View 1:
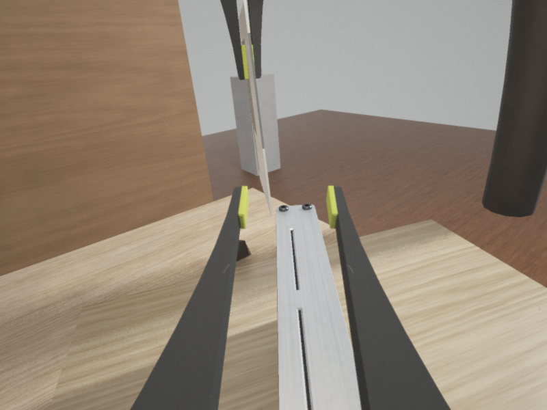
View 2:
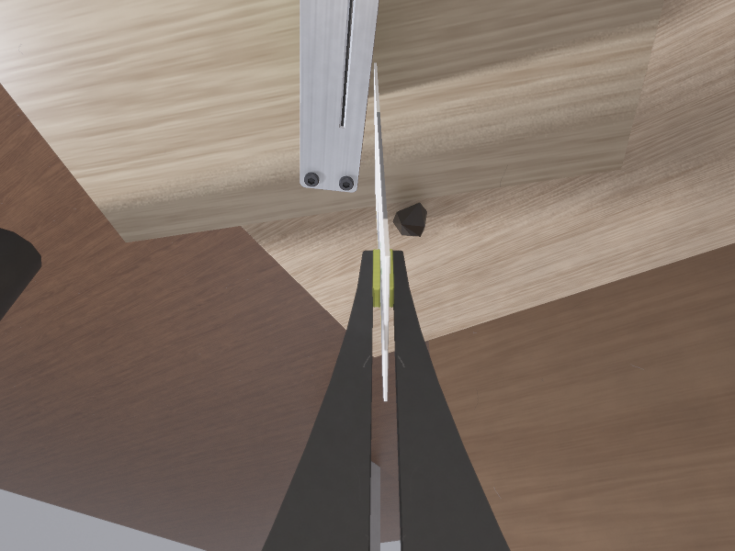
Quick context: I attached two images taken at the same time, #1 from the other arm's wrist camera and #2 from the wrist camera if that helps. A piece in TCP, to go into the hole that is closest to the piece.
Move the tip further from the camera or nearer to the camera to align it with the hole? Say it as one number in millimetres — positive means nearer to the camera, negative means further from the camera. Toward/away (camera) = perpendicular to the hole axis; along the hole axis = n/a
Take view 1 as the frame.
17.3
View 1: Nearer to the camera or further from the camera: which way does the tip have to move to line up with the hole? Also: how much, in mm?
Nearer, 17.3 mm
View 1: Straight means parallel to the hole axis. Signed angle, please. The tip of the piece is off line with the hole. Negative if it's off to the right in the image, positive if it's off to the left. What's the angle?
-1.9°
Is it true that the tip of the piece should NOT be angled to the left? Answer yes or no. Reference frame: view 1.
no
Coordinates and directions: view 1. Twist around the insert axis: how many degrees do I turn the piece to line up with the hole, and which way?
7.9°, clockwise
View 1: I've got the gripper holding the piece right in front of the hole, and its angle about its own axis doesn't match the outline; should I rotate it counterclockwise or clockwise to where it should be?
Rotate it 7.9° clockwise.
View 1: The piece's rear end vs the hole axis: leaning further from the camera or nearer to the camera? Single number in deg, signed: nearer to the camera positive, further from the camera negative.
-1.2
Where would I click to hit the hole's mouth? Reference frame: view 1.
(293, 254)
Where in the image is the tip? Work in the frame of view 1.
(265, 195)
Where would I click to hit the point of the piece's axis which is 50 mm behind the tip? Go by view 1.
(252, 99)
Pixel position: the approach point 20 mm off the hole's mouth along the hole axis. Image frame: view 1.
(292, 221)
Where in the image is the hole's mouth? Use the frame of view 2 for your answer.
(347, 58)
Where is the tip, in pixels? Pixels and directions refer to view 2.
(376, 141)
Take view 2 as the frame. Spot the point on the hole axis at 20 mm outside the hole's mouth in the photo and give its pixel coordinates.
(344, 79)
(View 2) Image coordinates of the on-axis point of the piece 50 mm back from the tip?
(380, 235)
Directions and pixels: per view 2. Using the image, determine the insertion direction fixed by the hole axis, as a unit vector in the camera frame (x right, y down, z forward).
[0.02, -0.71, 0.70]
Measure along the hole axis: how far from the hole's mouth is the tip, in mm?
28.2 mm
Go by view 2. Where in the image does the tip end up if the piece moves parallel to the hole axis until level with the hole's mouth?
(376, 106)
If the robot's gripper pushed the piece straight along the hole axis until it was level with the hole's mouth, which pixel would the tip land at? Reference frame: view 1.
(269, 239)
